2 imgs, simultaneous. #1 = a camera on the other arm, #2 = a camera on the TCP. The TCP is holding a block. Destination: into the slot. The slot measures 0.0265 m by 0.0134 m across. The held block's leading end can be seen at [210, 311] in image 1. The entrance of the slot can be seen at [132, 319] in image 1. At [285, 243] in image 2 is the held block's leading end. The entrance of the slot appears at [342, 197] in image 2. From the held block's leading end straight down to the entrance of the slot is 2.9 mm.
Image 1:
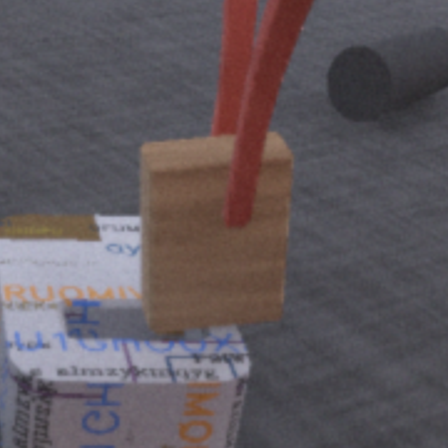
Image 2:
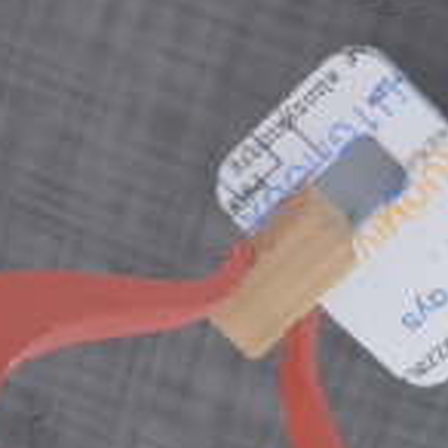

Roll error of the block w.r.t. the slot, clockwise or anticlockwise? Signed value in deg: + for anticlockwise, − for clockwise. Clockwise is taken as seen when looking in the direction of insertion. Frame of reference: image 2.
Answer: 0
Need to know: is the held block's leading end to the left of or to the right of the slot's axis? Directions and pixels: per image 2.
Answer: Left
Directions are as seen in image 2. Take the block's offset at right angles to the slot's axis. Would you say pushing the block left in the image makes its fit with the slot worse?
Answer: Yes
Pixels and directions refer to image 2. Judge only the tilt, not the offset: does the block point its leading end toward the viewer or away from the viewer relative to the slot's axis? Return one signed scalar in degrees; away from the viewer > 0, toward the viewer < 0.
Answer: 6
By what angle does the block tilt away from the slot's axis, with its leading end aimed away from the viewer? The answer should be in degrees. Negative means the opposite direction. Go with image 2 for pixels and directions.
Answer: 6
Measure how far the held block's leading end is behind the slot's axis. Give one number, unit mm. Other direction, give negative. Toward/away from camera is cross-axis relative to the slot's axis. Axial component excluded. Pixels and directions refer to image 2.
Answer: 11.8
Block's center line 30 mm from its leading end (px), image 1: [215, 165]
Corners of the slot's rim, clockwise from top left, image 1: [61, 301], [193, 302], [206, 337], [68, 336]
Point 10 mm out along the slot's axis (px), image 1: [138, 273]
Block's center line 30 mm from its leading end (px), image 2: [281, 283]
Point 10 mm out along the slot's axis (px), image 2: [340, 210]
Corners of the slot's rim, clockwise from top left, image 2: [274, 217], [366, 130], [412, 177], [319, 262]
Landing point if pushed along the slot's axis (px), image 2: [286, 238]
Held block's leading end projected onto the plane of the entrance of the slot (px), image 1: [208, 324]
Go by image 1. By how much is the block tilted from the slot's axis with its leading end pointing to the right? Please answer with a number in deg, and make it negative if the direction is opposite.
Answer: 7
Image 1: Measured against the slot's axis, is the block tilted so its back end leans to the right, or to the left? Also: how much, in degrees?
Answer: Left, 7 degrees
